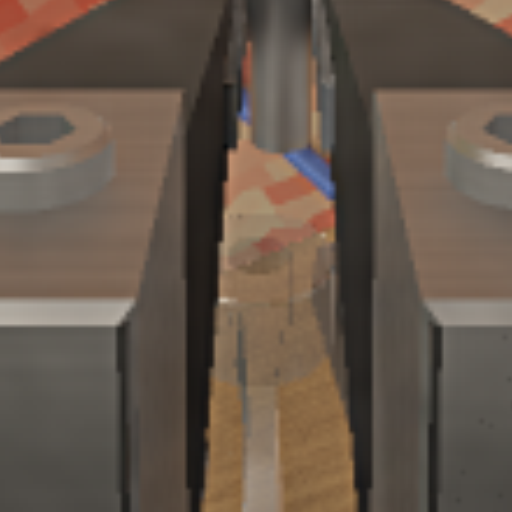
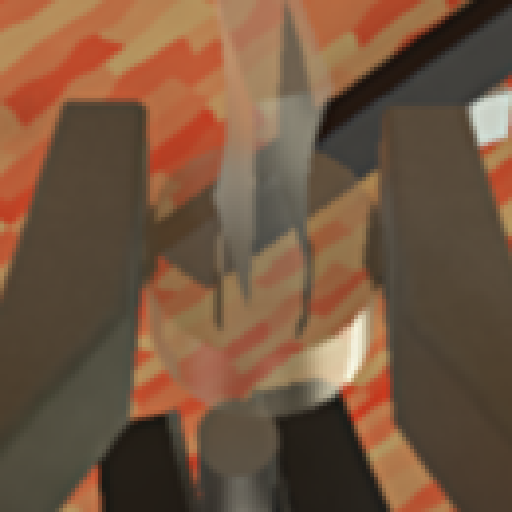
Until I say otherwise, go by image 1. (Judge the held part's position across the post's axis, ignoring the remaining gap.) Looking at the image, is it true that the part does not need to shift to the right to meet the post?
No

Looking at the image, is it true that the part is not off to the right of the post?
Yes

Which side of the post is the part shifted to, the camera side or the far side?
The far side, 2.7 mm.
